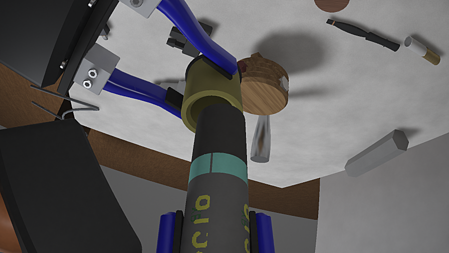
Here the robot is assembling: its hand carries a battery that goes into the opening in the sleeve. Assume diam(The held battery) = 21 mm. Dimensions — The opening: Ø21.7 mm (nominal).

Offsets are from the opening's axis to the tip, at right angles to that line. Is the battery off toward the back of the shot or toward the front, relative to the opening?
Toward the front
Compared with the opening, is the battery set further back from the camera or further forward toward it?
Further forward
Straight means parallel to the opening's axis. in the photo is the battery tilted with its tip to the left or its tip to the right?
right
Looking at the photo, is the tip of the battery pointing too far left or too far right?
It's pointing too far right.
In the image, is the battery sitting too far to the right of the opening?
Yes
